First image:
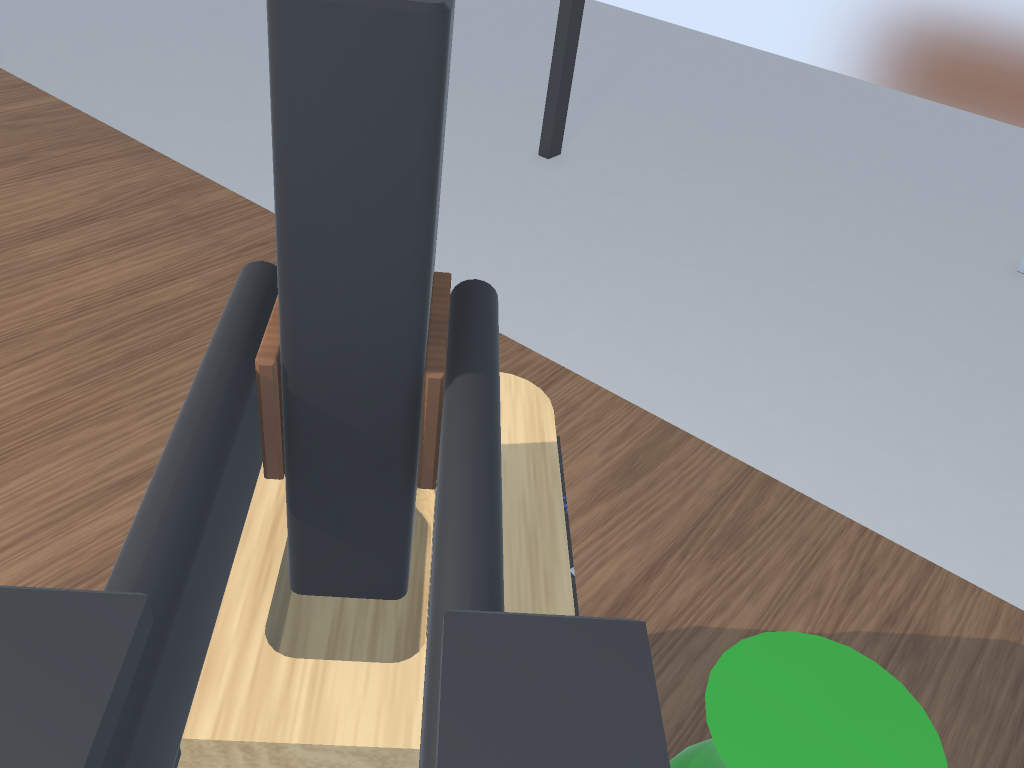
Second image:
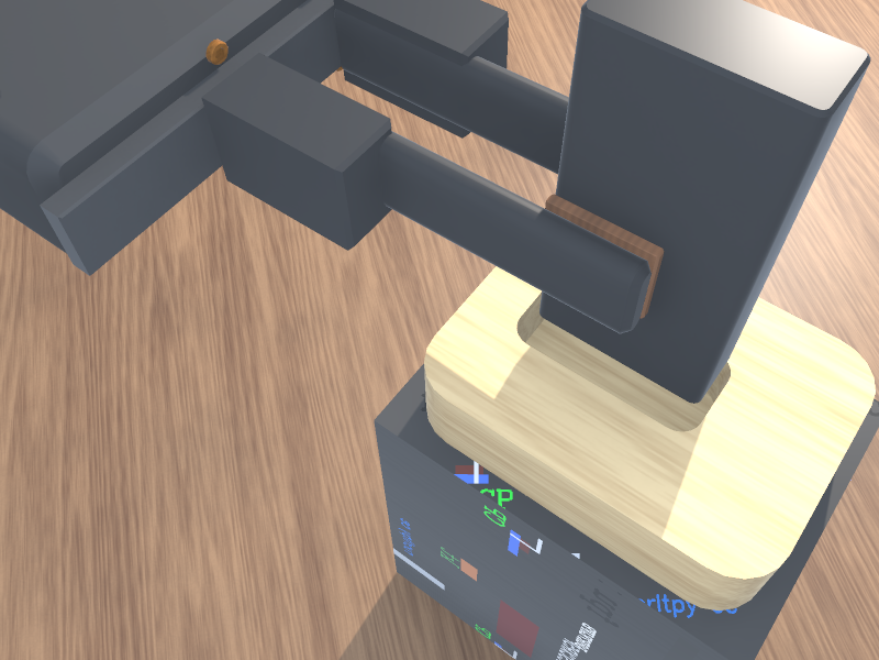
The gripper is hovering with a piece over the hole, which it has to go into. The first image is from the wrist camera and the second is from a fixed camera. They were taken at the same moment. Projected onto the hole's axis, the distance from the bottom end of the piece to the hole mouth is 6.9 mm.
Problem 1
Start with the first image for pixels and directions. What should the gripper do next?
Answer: It's lined up and straight, so guide it straight in.
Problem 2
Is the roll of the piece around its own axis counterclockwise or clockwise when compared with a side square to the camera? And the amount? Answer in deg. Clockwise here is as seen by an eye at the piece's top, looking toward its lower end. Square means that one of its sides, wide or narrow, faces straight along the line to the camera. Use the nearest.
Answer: 5.0° clockwise
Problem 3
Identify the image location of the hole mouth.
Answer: [360, 540]
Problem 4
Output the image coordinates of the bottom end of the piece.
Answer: [362, 502]
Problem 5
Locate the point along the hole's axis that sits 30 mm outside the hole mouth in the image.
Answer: [365, 388]
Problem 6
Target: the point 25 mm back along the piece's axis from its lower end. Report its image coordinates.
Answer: [366, 371]
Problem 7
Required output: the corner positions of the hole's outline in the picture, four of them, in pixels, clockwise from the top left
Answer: [310, 443], [438, 452], [425, 665], [258, 656]
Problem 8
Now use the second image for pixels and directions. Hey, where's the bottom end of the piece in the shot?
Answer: [632, 334]
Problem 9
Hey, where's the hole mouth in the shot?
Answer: [621, 348]
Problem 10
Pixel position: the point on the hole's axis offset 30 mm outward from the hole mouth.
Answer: [645, 264]
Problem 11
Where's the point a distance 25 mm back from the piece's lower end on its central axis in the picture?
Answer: [654, 261]
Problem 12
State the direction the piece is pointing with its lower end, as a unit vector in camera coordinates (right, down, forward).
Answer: [0.01, 0.56, 0.83]
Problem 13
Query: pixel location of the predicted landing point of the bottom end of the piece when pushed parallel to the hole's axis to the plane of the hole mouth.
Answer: [627, 351]
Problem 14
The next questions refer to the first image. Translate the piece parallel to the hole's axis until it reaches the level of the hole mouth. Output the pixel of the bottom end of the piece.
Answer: [361, 534]
